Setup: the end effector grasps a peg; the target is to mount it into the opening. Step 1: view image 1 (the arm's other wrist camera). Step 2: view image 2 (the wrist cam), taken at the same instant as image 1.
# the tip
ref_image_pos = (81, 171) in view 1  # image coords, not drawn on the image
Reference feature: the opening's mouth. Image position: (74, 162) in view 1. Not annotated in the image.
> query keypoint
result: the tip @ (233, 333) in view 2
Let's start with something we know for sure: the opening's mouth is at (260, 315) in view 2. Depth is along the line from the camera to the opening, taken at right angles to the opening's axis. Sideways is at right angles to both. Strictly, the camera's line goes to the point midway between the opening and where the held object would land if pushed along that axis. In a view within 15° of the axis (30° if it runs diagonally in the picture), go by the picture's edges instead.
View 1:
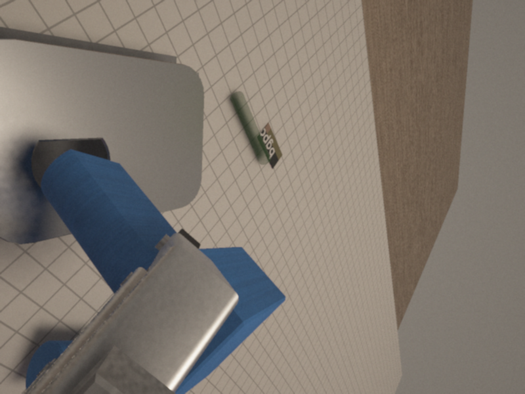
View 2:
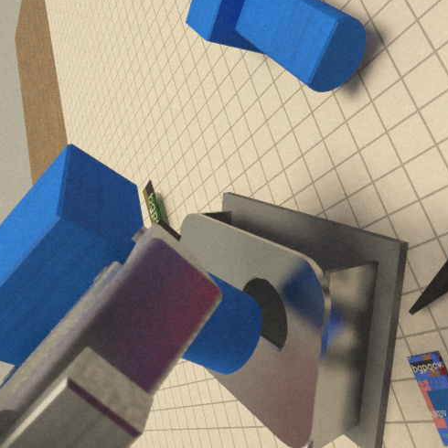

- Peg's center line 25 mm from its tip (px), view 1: (111, 210)
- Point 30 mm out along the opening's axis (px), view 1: (106, 172)
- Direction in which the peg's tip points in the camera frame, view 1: [-0.66, -0.69, 0.30]
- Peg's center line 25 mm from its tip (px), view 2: (193, 314)
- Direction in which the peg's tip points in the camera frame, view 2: [0.66, 0.52, 0.54]
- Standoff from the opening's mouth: 23 mm
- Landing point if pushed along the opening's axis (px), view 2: (270, 321)
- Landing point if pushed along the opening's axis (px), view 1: (58, 163)

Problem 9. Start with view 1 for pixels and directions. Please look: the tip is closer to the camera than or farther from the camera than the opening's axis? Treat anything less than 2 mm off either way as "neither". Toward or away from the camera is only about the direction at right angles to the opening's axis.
Closer

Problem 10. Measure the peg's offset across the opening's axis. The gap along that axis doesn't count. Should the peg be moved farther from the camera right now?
Yes

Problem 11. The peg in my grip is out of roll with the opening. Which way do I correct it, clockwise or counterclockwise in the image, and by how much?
Counterclockwise, by 24°.

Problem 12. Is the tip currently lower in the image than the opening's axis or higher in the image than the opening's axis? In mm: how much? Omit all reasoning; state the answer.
3 mm lower

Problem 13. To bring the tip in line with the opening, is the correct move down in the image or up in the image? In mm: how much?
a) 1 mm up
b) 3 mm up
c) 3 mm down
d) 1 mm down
b

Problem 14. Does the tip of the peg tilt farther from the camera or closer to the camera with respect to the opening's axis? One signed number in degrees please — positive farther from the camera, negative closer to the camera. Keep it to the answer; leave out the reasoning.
-18

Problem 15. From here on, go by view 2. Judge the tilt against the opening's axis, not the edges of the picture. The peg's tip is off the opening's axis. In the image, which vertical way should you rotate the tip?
Up

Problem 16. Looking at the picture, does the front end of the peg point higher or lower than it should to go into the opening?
lower
